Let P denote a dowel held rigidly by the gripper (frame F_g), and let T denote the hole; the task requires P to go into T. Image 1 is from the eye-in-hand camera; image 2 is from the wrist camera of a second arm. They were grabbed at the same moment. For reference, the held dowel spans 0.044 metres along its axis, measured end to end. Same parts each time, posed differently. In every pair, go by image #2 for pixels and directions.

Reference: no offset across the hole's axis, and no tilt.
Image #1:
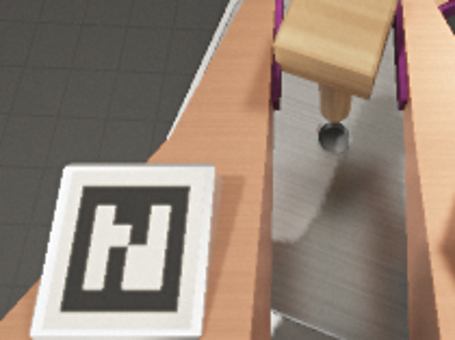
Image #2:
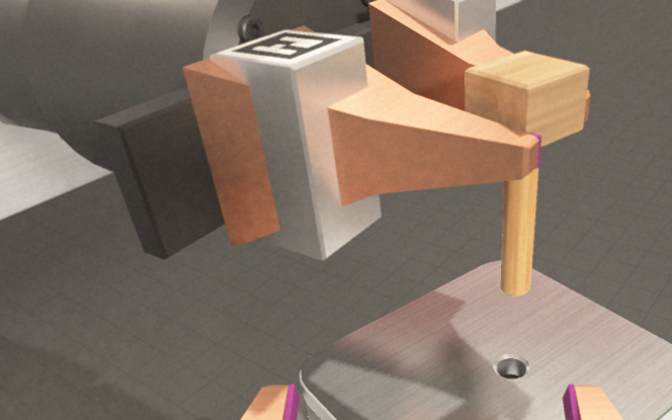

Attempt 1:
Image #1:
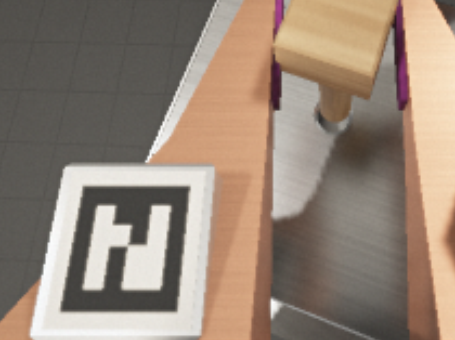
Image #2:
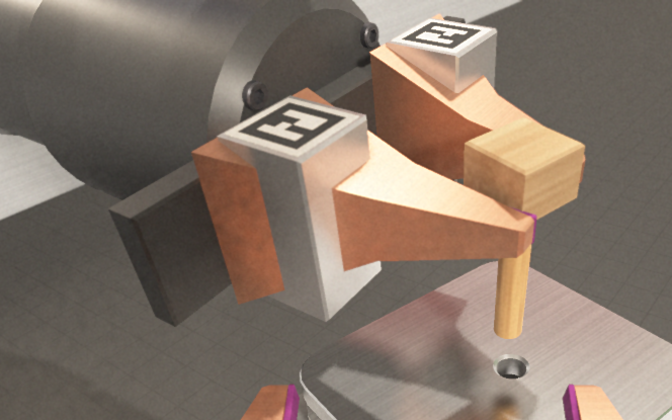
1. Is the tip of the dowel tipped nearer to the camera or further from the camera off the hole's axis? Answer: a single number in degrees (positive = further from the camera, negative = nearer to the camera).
+5
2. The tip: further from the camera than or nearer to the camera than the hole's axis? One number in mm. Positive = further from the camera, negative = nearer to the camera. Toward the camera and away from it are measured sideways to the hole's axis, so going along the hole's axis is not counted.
-0.5
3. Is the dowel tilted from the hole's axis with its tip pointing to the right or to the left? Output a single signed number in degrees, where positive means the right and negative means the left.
-2
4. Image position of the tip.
(507, 330)

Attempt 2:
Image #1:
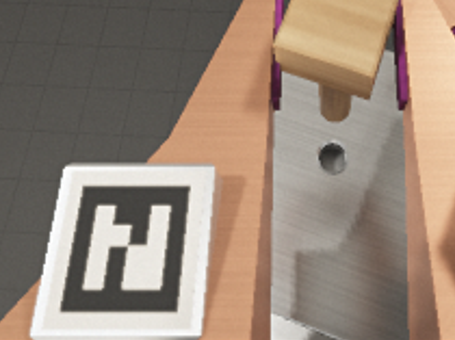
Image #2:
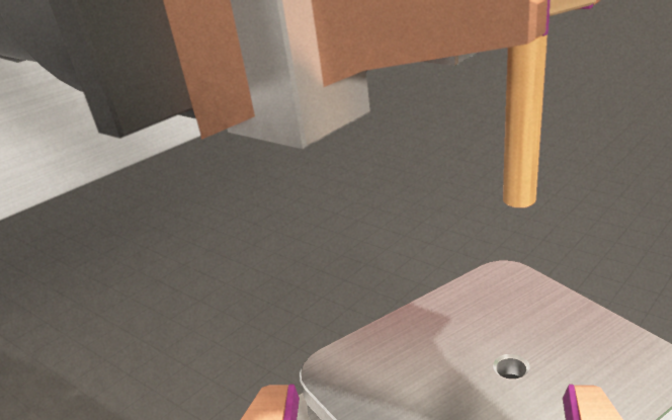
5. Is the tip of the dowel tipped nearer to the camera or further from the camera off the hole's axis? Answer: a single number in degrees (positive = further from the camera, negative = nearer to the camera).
0
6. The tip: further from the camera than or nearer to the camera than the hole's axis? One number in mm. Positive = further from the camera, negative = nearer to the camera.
0.0
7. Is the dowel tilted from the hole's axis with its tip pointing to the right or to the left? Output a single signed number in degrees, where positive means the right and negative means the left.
0
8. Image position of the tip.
(519, 200)

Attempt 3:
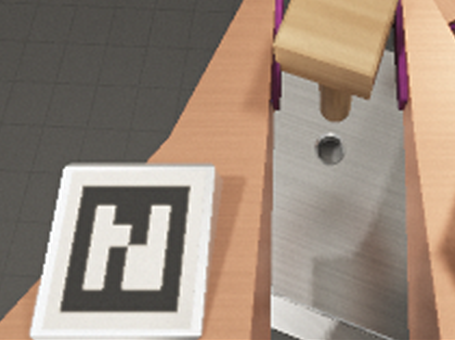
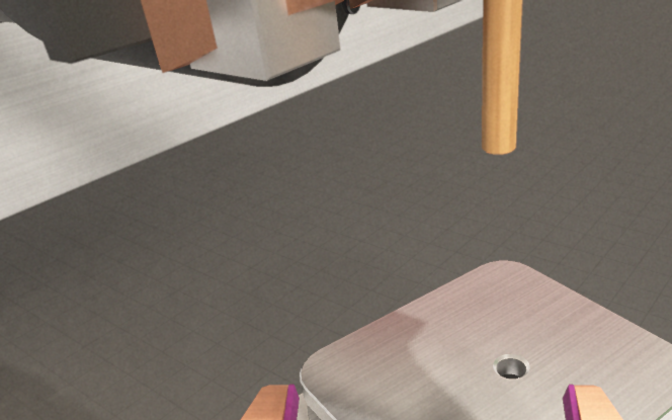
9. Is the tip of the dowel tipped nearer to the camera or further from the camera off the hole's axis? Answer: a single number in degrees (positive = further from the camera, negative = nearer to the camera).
0
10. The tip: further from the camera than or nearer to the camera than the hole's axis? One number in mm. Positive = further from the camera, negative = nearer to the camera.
+1.3
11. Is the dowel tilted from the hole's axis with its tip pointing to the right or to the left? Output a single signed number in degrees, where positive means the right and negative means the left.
0
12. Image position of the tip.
(498, 148)

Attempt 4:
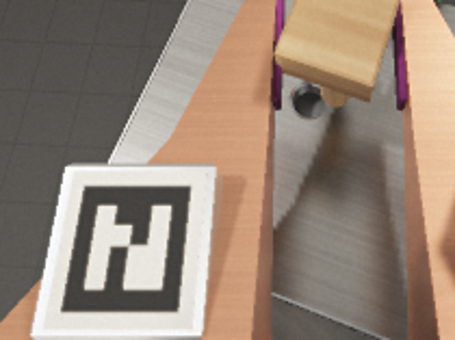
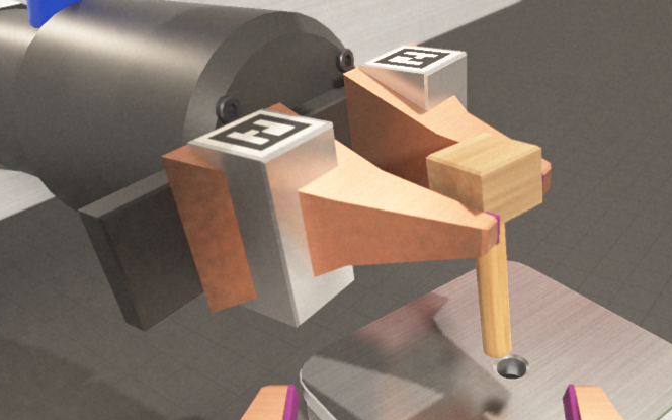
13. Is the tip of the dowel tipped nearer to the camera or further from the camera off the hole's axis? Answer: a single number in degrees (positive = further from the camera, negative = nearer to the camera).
-2
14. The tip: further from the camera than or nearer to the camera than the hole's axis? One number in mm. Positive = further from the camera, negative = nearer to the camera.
-4.6
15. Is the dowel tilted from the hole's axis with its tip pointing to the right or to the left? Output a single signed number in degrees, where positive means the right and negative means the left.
+5
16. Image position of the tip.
(497, 350)
